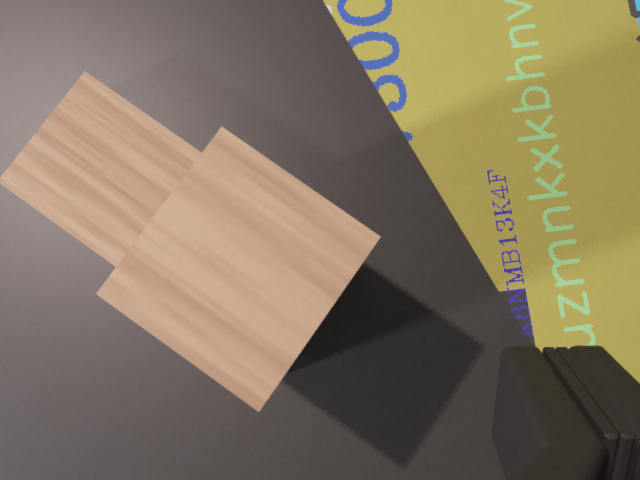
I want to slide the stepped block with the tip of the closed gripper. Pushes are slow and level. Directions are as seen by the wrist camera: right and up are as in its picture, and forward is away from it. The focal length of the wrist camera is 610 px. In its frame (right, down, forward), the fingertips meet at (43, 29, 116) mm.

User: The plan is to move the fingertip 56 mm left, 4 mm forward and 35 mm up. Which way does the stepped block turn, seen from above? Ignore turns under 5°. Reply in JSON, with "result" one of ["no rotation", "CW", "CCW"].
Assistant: {"result": "CCW"}
